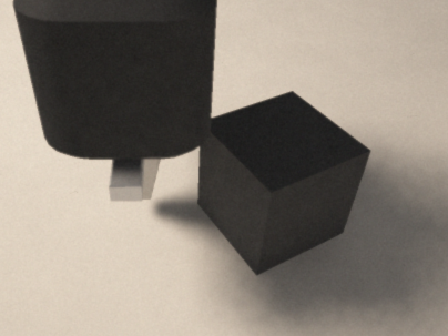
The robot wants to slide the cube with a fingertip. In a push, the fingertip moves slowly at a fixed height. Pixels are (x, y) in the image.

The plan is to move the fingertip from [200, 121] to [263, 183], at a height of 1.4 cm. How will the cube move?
It slides along with almost no turn.
